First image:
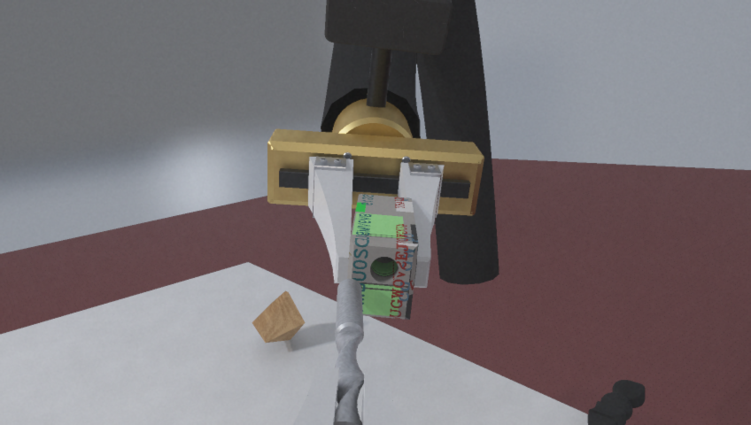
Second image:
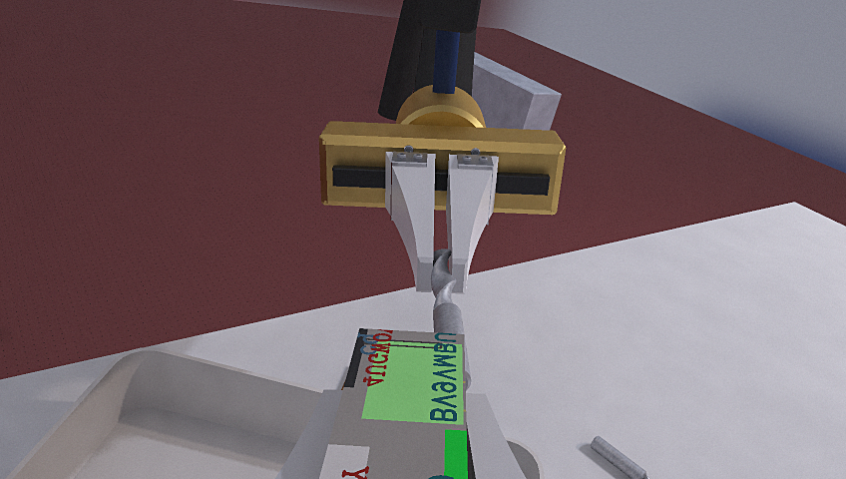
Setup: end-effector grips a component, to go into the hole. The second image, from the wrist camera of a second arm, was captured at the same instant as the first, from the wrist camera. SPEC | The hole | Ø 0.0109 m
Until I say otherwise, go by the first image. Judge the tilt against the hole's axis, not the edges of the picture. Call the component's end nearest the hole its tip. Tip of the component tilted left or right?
Left

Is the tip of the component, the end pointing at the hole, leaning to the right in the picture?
No

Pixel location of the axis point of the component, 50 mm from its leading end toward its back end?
(349, 362)

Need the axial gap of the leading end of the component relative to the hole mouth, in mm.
2.8 mm

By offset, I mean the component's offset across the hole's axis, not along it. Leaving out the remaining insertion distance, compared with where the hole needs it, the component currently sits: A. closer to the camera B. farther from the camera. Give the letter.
B

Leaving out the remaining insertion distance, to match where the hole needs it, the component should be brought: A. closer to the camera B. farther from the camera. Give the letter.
A

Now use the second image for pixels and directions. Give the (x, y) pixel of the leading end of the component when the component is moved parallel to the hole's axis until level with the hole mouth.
(454, 390)

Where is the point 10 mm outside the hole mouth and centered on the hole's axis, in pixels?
(409, 341)

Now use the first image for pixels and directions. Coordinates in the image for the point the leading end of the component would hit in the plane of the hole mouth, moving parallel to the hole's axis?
(350, 285)

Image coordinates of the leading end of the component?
(349, 288)

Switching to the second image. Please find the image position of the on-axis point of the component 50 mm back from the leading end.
(444, 290)

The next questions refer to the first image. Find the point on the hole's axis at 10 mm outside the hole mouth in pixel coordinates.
(384, 280)

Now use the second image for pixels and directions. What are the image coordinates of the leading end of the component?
(454, 383)

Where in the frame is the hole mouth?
(407, 363)

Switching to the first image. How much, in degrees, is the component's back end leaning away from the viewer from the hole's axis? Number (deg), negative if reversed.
-1

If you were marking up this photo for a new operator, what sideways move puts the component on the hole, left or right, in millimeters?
Right, 12.6 mm

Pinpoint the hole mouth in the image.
(384, 269)

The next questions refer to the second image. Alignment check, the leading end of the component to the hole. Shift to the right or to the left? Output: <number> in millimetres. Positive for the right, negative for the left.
-12.7

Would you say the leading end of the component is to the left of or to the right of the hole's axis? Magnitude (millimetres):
Right, 12.7 mm

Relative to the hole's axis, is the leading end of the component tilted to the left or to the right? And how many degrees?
Right, 4°

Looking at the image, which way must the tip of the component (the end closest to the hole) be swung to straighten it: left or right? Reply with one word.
left

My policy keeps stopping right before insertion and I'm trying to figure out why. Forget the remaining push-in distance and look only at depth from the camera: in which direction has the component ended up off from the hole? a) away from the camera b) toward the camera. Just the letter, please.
a

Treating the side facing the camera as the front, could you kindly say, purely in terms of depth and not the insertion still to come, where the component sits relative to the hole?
Behind it
